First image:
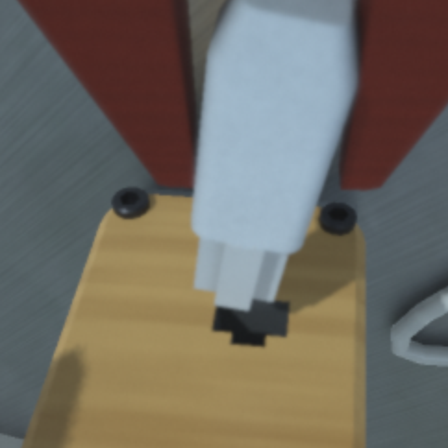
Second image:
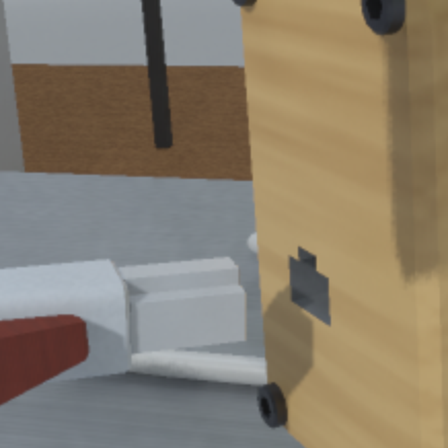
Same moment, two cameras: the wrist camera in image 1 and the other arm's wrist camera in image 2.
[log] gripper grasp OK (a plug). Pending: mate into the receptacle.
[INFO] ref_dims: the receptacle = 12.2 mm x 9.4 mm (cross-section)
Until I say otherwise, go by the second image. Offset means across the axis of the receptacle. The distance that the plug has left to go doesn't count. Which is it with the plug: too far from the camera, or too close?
Too close to the camera, 2.4 mm.

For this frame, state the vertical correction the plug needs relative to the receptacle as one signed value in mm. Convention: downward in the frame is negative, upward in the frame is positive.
-0.7 mm

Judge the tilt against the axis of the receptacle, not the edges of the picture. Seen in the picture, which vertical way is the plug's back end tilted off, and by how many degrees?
Up, 6.9°

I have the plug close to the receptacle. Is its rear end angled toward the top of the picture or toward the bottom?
Top

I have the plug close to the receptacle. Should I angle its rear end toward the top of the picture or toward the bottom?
Bottom

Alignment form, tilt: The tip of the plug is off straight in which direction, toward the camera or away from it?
The tip is off straight by 7.0° toward the camera.
